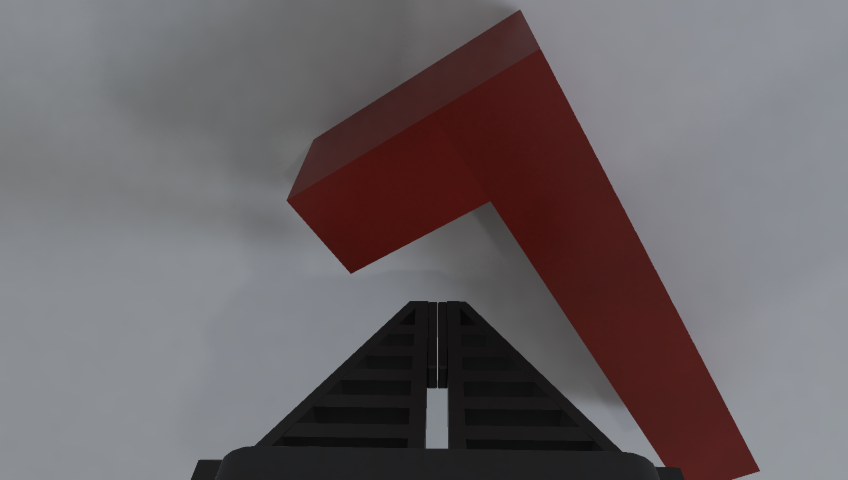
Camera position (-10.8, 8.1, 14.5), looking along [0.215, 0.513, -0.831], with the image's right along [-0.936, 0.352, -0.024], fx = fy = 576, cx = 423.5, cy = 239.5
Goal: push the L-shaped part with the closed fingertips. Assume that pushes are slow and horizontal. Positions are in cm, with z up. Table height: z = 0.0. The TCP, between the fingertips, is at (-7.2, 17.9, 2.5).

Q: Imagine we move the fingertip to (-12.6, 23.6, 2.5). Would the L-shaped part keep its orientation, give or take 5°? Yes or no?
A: No
